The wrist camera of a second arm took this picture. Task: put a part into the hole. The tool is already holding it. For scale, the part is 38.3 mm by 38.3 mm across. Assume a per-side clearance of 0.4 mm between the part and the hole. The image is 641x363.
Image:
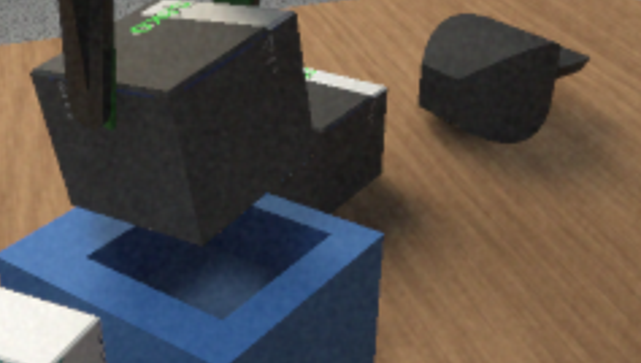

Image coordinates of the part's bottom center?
(193, 182)

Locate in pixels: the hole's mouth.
(208, 245)

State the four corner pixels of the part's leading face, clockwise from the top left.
(77, 207), (185, 131), (311, 157), (203, 246)

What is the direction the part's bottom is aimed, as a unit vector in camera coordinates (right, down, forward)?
[0.21, 0.81, 0.55]

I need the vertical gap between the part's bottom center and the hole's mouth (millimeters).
14.8 mm

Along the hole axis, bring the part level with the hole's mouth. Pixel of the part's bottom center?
(196, 240)

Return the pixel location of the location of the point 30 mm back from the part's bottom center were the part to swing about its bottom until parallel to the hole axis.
(184, 49)

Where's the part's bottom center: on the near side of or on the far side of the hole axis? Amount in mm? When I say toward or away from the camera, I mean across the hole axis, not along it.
Far side, 2.6 mm

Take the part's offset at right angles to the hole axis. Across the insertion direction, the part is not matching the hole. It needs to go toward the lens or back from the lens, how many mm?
Toward the lens, 2.6 mm.

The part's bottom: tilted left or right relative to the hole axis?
Right

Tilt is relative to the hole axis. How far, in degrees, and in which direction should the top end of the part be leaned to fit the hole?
8° to the right

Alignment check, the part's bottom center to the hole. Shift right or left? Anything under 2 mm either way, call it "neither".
Right

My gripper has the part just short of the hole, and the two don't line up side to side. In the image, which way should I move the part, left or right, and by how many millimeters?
Right, 2.6 mm
